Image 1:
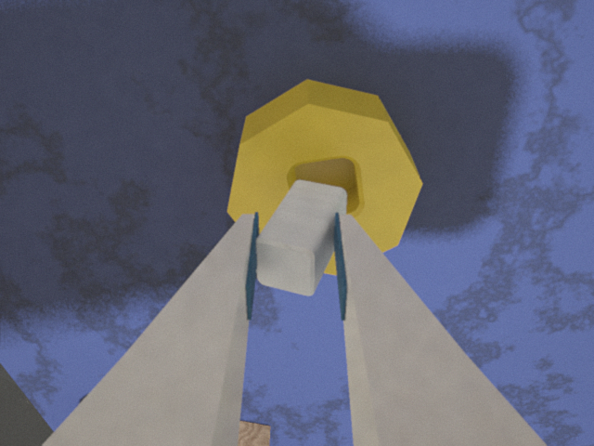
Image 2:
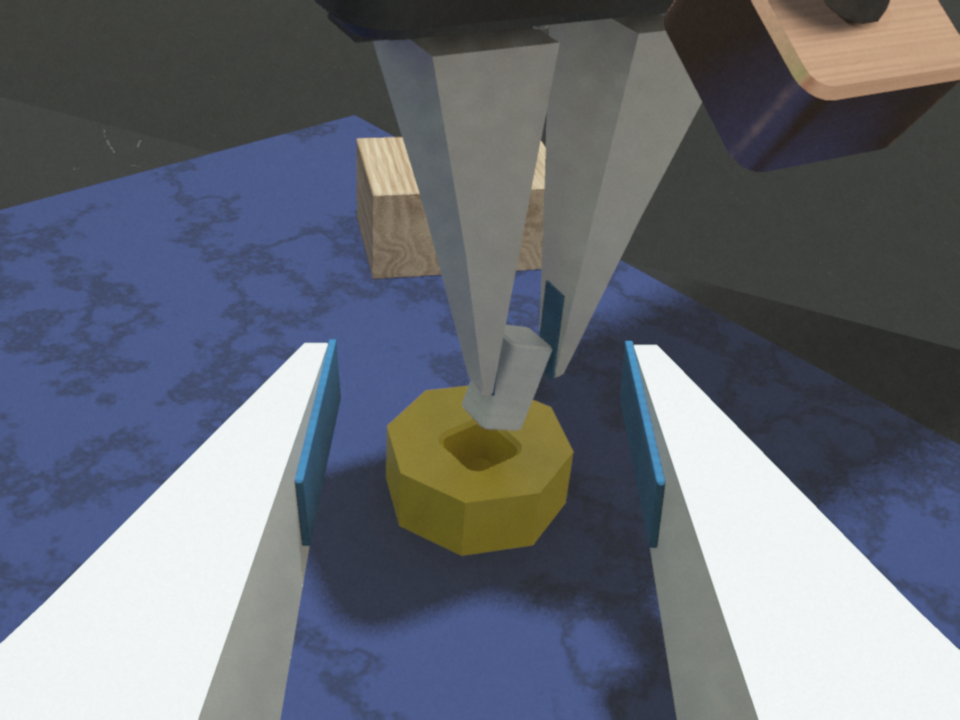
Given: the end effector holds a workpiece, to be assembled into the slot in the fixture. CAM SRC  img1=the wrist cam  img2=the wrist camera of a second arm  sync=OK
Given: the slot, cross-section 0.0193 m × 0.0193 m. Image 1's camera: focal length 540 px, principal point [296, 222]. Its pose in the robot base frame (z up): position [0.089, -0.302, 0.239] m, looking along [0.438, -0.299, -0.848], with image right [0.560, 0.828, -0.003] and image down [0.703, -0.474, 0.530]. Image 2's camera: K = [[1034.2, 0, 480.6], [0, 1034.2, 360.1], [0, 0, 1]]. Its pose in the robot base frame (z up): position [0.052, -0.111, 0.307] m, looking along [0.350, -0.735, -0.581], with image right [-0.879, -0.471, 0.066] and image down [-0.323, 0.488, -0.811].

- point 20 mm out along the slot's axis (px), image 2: [484, 393]
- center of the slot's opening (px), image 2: [480, 443]
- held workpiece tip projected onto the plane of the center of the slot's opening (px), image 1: [319, 187]

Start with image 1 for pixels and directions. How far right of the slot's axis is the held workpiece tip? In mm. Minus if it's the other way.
-2.0

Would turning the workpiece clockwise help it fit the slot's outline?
No.

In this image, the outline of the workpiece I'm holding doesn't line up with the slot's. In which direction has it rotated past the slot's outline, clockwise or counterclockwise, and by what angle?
Clockwise, 10°.
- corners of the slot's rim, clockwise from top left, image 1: [289, 167], [354, 158], [361, 214], [300, 222]
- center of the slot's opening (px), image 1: [326, 191]
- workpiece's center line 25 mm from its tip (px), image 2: [517, 347]
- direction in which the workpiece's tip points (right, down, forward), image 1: [0.35, -0.57, 0.75]
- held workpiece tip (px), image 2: [490, 418]
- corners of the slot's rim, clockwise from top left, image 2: [437, 437], [486, 417], [523, 449], [474, 471]
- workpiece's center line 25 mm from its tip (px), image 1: [289, 259]
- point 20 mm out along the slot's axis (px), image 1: [329, 227]

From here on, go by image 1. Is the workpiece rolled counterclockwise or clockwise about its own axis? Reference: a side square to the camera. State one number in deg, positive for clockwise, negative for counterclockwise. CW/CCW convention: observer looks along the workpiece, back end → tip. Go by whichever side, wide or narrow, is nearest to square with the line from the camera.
-23

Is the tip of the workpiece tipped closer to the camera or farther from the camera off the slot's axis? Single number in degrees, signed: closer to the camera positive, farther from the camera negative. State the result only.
3

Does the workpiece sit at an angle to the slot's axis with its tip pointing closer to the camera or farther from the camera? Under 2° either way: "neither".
closer

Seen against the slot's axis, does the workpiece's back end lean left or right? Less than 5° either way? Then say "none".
left

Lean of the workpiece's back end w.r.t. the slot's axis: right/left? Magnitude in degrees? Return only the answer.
left, 21°
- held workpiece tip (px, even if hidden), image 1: [320, 205]

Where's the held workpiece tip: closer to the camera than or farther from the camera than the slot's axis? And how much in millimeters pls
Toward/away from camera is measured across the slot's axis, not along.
closer, 1.6 mm
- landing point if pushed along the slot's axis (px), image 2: [488, 444]

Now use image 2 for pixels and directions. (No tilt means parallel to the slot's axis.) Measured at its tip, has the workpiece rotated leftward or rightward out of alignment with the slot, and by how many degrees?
Leftward, 14°

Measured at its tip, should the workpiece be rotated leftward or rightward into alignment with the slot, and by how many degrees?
Rightward, 14°
